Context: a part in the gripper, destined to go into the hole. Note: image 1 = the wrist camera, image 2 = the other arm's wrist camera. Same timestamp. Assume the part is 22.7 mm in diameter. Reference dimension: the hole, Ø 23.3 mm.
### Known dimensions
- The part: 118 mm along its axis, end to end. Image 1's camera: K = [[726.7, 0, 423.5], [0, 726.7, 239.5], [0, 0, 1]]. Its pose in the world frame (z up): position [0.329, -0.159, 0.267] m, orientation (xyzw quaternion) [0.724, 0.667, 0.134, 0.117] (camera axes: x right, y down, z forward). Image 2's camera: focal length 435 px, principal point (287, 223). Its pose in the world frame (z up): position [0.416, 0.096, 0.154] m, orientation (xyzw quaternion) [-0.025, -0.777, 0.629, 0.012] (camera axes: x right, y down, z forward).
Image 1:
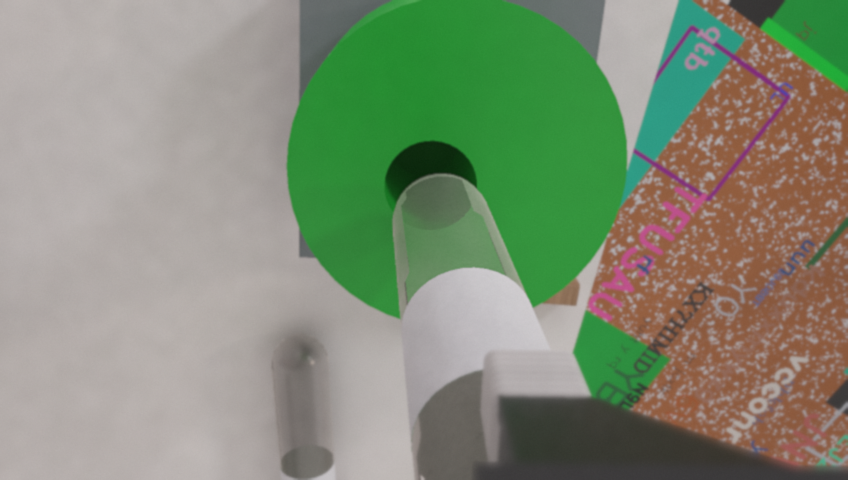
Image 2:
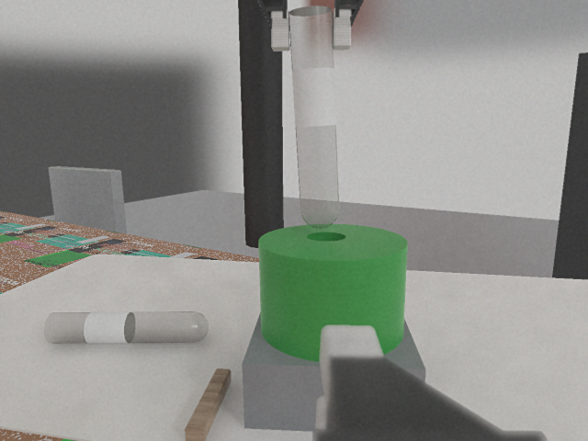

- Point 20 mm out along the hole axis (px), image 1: (434, 211)
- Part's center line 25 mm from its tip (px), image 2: (318, 185)

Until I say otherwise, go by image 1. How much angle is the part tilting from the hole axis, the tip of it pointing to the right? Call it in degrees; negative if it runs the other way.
-1
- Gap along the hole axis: 5.8 mm
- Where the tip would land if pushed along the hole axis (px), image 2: (320, 237)
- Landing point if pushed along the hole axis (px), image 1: (435, 199)
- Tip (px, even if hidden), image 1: (437, 206)
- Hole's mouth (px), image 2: (326, 236)
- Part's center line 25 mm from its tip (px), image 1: (447, 247)

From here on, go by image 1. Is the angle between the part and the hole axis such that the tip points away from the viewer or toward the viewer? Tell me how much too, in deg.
3° toward

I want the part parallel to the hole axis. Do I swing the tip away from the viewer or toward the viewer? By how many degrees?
3° away
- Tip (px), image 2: (320, 227)

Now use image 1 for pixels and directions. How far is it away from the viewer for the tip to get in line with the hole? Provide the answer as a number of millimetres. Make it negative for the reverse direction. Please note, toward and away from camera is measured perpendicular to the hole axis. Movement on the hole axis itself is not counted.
-3.5

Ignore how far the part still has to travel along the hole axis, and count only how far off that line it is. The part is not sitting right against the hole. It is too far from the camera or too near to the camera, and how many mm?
Too far from the camera, by 3.5 mm.
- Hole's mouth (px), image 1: (430, 186)

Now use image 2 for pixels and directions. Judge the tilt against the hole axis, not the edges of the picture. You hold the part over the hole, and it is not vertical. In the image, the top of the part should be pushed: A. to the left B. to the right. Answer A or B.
B
